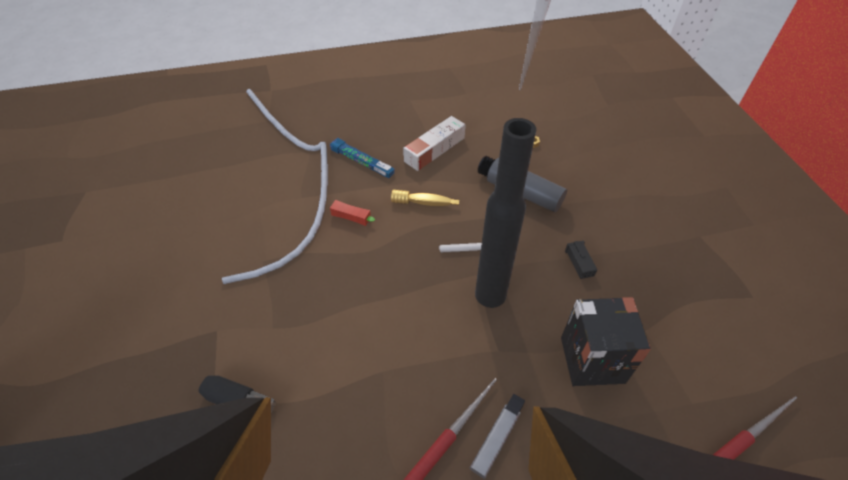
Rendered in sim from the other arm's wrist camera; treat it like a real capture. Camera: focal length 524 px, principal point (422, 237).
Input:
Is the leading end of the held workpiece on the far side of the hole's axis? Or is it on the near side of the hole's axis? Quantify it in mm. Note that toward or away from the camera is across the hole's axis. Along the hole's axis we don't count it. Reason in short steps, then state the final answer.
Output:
Tip at (519, 89), hole at (520, 128)
Gap along the axis ≈ 22.1 mm
Pushed straight in, it lands at (513, 129)
Its miss has a component of 2.5 px to the near side
Scale that way ≈ 1.38 px/mm
Offset = 2.5 / 1.38 = 1.8 mm
Answer: Near side, 1.8 mm

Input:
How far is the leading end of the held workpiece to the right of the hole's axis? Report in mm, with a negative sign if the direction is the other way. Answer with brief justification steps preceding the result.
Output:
Tip at (519, 89), hole at (520, 128)
Gap along the axis ≈ 22.1 mm
Pushed straight in, it lands at (513, 129)
Its miss has a component of 6.4 px left
Scale that way ≈ 2.17 px/mm
Offset = 6.4 / 2.17 = 2.9 mm
Answer: -2.9

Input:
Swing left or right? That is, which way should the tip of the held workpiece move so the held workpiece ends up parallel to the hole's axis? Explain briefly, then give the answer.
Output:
Tip at (519, 89)
30 mm back along its center line: (536, 26)
If it were straight, that would be at (530, 23)
The difference has a component of 6.4 px right
At about 2.61 px/mm, that's 6.4 / 2.61 = 2.5 mm
Its rear end leans asin(2.5 / 30) = 5° that way, so its tip points left
Answer: Right

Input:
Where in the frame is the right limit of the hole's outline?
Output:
(531, 129)

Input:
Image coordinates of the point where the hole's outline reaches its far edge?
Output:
(521, 120)

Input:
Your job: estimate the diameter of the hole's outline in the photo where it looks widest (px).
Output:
24 px

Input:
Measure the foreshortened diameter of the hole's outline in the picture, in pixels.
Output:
15 px

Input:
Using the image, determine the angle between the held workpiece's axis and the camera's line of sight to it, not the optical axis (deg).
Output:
54°

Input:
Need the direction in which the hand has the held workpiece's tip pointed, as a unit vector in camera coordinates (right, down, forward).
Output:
[-0.07, 0.59, 0.80]

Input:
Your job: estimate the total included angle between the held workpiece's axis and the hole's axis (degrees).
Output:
5°
